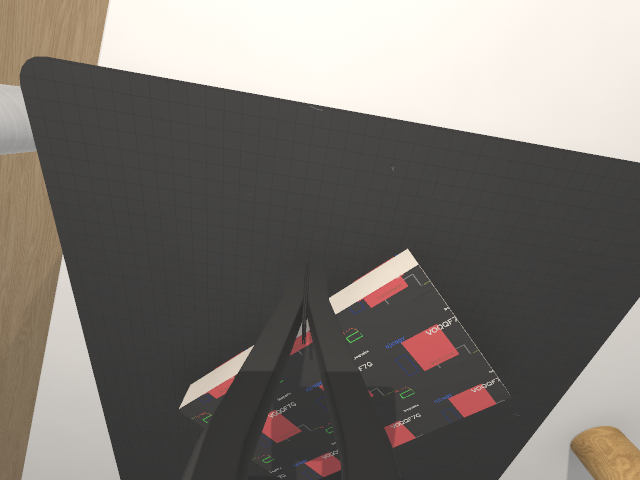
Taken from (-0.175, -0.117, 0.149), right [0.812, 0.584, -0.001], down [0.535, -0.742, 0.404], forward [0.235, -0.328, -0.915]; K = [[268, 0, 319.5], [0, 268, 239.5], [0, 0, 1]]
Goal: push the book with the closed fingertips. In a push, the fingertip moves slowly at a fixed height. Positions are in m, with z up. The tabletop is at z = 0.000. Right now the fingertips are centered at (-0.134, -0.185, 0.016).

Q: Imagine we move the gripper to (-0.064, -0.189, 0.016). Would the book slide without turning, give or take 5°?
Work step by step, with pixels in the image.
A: The push goes from (307, 272) to (394, 332).
In the image, it goes mostly right.
The center of mass is at (341, 390). Projected to the push's height, it's at (341, 396).
The push's line passes above the center of mass.
Pushing right, above the center of mass, turns it clockwise.
Answer: No.

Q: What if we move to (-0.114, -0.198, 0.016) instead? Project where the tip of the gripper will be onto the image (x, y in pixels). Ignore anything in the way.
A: (323, 304)
